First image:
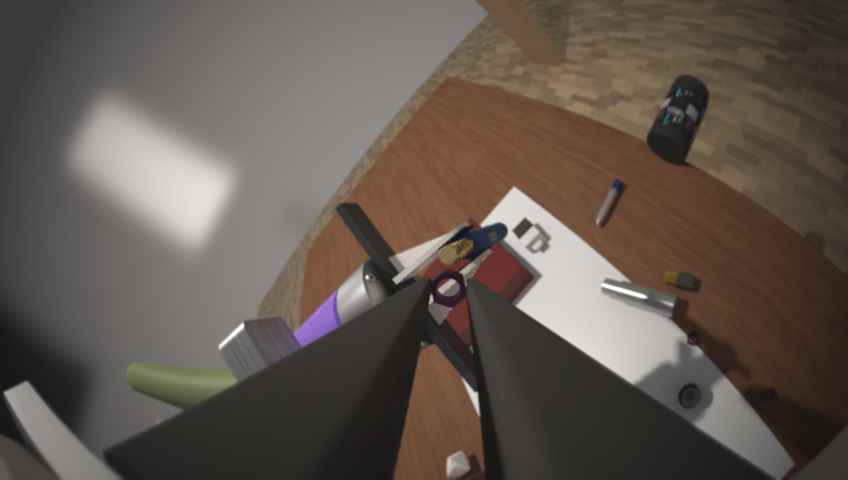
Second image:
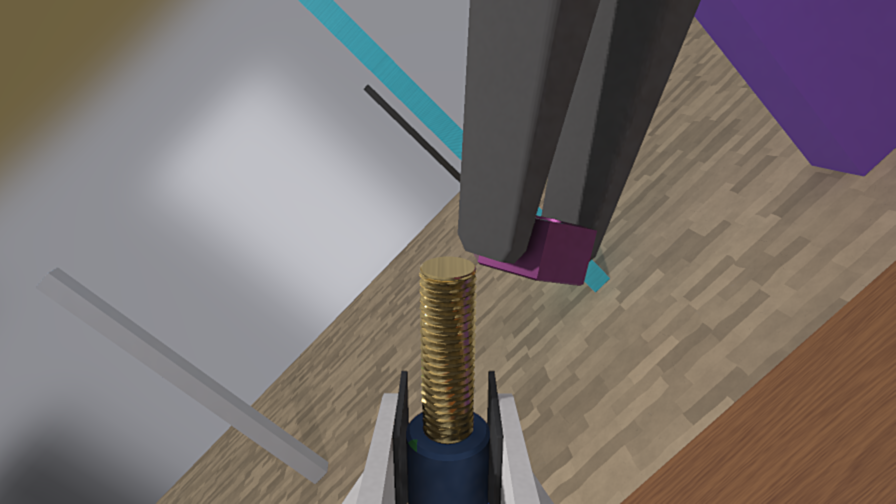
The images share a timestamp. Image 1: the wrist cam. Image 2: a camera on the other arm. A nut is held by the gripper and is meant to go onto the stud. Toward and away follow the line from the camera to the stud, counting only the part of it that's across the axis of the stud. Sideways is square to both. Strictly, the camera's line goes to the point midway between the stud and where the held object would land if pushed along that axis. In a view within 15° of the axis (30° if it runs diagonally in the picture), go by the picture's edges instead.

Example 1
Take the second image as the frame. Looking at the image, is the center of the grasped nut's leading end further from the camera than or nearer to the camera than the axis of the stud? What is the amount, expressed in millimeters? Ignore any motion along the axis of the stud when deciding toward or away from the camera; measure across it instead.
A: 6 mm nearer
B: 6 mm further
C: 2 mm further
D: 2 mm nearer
A

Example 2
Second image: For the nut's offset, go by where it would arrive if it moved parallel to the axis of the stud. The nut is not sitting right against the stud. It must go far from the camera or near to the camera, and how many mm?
Far from the camera, by 6 mm.

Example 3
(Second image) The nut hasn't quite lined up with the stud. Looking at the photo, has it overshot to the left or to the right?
It has overshot to the right.

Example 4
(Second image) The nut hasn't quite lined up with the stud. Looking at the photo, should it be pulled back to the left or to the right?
It should be pulled back to the left.

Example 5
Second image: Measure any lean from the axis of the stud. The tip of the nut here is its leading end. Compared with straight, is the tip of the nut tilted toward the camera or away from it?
The tip is tilted 15.4° toward the camera.

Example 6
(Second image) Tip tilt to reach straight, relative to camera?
15.4° away from the camera.

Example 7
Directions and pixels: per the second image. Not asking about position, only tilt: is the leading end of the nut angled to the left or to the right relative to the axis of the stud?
Left

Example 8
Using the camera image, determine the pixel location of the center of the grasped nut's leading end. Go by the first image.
(448, 285)

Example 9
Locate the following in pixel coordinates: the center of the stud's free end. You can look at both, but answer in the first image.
(447, 255)

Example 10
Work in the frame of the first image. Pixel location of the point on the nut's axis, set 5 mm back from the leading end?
(448, 288)

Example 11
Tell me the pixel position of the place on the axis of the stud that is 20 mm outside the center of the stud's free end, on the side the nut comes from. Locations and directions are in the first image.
(428, 264)

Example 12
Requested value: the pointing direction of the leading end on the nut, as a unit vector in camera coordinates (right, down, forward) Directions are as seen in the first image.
[0.08, -0.12, 0.99]

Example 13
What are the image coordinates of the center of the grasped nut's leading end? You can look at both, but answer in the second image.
(525, 270)

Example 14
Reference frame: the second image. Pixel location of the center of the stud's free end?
(447, 266)

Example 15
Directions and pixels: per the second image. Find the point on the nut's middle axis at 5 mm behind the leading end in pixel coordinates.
(534, 231)

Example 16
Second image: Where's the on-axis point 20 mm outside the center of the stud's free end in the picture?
(447, 117)

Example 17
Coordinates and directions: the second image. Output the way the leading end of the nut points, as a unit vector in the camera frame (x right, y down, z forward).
[-0.21, 0.97, 0.12]

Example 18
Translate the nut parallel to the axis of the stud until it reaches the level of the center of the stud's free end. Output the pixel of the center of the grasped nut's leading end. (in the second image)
(524, 287)

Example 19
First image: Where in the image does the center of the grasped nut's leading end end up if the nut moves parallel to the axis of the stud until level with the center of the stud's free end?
(450, 284)
